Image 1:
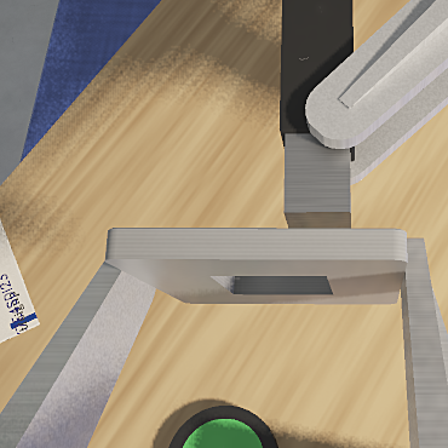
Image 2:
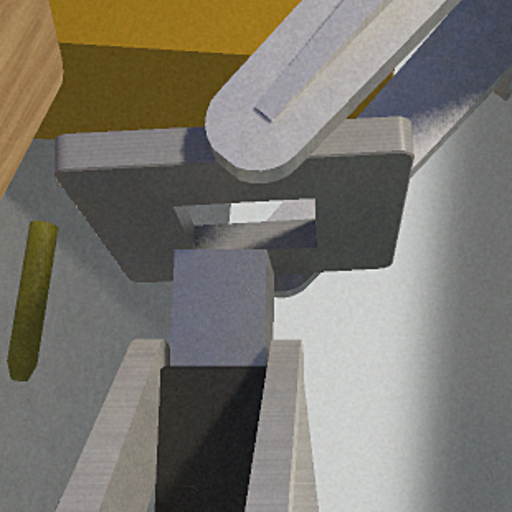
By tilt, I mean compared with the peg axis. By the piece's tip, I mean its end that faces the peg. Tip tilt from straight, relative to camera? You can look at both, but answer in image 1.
4.1° toward the camera.
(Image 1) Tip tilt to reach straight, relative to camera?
4.1° away from the camera.
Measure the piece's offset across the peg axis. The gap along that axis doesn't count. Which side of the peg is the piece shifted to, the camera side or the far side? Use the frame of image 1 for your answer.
The camera side, 1.8 mm.
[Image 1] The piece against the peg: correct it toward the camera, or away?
away
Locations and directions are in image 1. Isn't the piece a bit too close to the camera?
Yes
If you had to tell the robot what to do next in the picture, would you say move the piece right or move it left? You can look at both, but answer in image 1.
I'd say move it right.
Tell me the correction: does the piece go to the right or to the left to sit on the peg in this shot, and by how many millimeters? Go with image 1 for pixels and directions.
To the right, 8.5 millimeters
